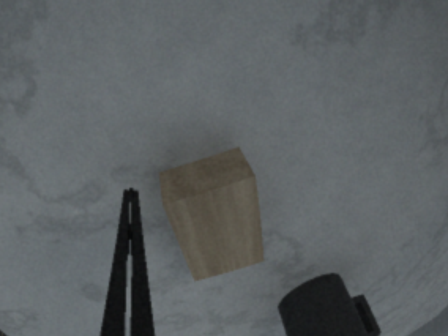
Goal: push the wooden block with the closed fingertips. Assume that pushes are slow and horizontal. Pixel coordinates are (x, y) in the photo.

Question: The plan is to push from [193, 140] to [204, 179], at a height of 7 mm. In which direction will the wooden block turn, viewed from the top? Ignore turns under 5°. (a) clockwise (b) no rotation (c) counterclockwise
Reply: b
